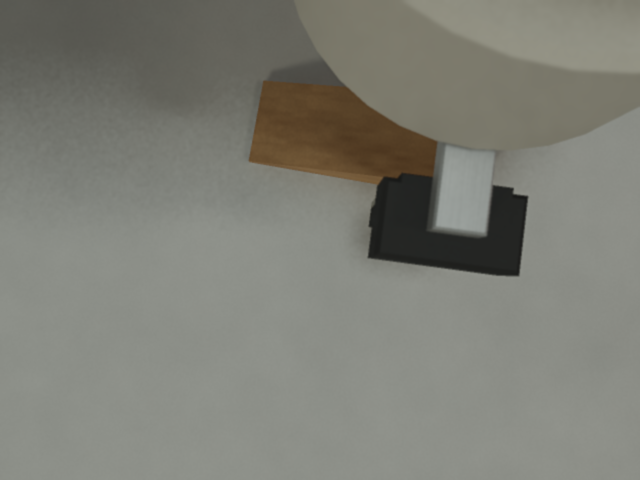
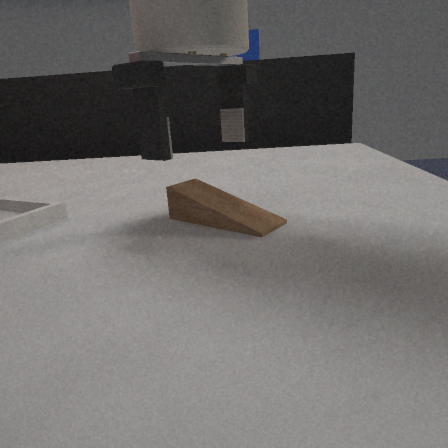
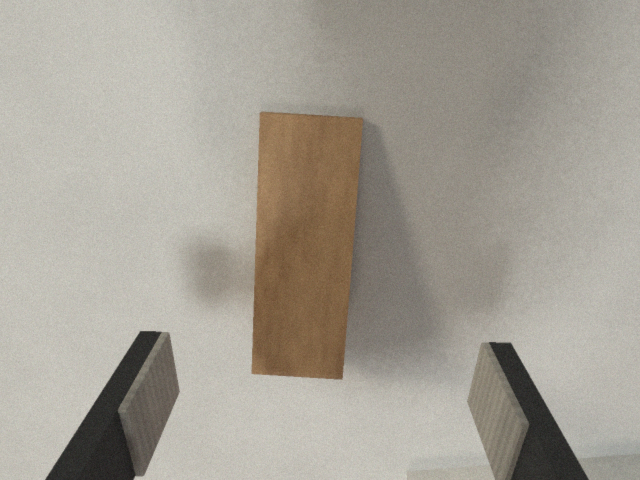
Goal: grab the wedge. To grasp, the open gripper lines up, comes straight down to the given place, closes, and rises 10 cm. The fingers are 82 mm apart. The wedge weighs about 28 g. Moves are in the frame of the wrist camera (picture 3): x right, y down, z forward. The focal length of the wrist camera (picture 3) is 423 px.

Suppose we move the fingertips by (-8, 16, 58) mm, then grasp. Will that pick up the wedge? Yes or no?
Yes
